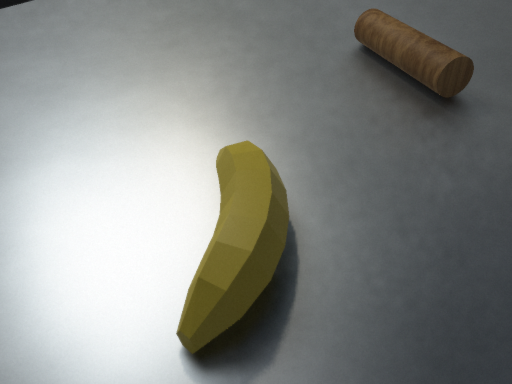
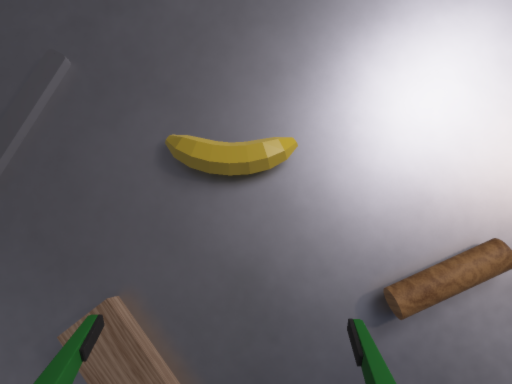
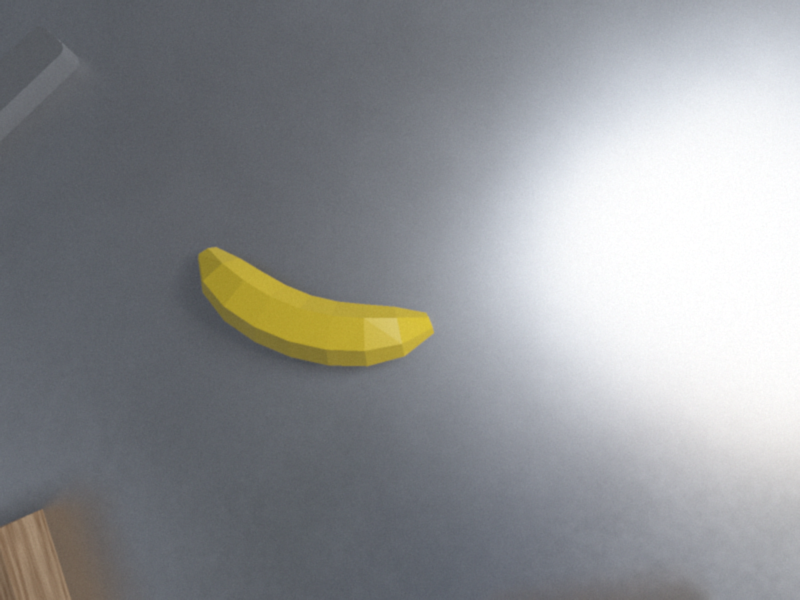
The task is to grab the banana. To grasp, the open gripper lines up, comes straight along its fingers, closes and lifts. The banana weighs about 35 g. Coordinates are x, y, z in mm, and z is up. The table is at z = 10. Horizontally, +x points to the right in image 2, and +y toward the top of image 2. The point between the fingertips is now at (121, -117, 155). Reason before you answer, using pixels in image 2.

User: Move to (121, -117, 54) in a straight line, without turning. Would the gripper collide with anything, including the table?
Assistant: Path of the gripper's tip: (225, 321) to (238, 298)
Height above the table: 145 mm to 44 mm
Nothing is in the way.
Answer: No
